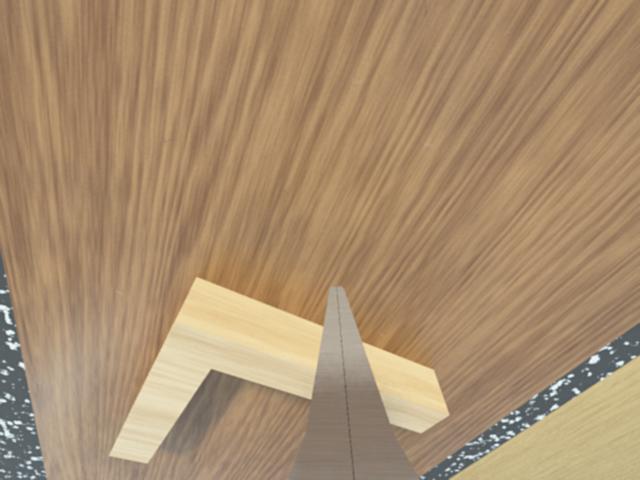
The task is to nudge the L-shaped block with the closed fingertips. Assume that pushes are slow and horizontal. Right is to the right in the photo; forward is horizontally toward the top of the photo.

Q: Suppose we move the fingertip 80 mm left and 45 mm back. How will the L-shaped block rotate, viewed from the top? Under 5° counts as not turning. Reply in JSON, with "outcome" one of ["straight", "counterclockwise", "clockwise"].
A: {"outcome": "counterclockwise"}
